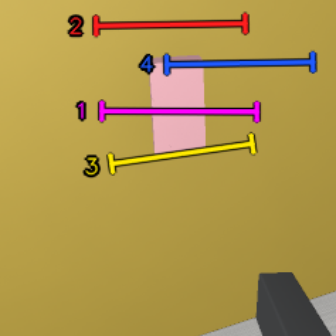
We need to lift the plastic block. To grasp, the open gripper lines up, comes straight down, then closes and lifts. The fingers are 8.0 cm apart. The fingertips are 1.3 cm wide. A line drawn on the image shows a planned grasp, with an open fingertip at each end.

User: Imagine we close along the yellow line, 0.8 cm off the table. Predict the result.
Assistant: It's held firmly, and lifts cleanly.
